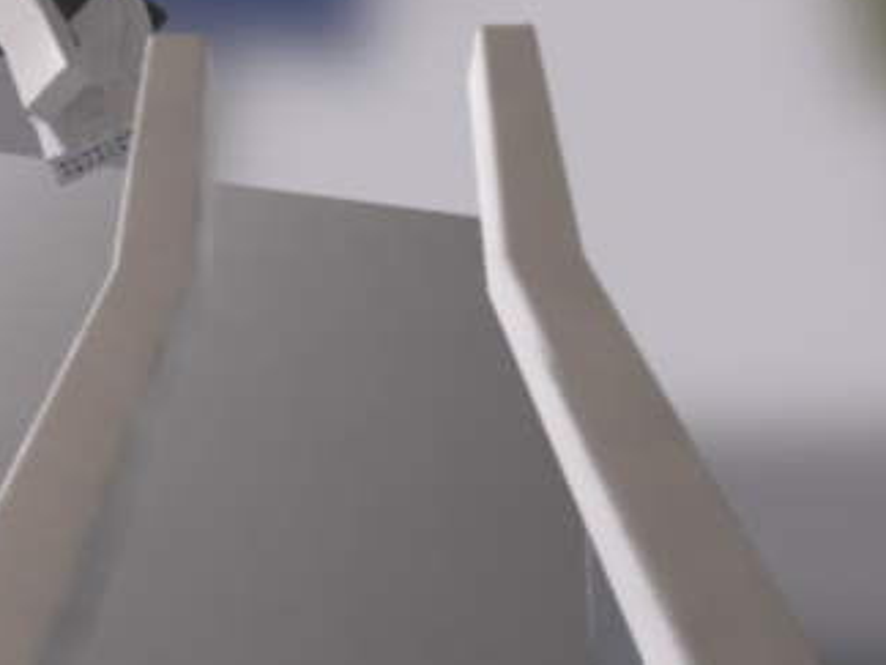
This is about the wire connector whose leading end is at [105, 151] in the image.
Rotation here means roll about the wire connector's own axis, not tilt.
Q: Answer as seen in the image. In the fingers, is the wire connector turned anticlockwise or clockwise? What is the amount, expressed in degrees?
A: clockwise, 28 degrees
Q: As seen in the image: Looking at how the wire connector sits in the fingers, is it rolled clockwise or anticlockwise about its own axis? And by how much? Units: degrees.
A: clockwise, 28 degrees
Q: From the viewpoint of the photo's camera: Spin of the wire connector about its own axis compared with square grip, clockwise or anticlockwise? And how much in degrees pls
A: clockwise, 28 degrees
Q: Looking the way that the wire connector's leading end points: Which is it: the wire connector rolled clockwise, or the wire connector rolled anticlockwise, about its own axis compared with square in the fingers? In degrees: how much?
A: anticlockwise, 28 degrees
